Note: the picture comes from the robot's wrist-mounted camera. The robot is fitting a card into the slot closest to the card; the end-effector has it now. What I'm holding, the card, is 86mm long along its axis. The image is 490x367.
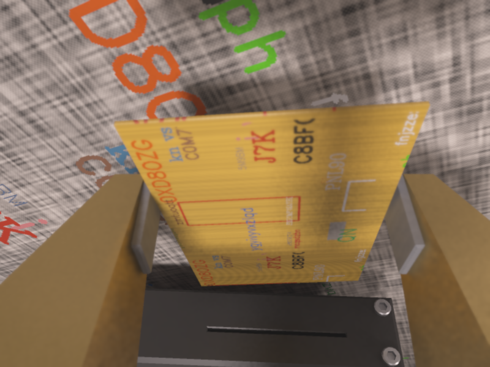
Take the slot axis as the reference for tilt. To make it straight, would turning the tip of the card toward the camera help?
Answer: Yes
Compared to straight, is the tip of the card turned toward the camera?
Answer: No
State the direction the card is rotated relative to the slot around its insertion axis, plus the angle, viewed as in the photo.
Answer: counterclockwise, 2°
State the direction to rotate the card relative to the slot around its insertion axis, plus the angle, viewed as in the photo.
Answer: clockwise, 2°
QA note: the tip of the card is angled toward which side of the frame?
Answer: Right
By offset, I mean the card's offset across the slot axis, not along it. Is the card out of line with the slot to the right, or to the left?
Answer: left
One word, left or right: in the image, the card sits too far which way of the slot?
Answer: left
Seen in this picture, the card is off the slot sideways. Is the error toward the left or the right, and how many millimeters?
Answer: Toward the left, 1.8 mm
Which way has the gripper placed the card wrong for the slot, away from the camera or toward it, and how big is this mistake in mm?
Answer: Away from the camera, 6.2 mm.
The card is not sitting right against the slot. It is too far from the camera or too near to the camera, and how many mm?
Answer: Too far from the camera, by 6.2 mm.
